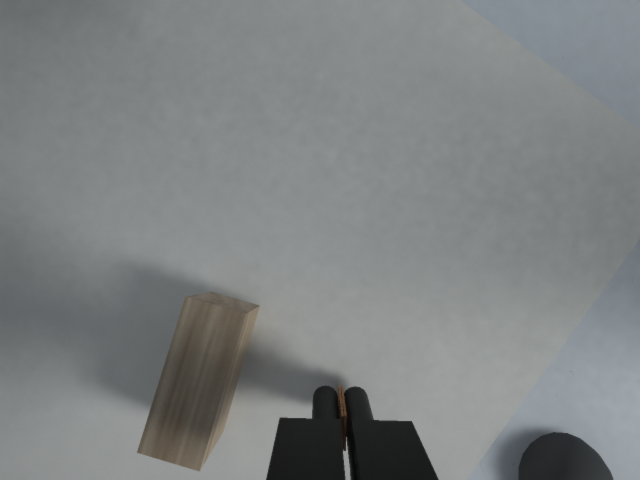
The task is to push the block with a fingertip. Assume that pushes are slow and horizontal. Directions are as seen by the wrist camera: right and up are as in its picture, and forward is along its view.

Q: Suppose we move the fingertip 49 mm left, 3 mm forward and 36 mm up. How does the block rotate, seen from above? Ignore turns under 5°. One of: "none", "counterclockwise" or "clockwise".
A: counterclockwise

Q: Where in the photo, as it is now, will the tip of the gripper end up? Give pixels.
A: (230, 316)
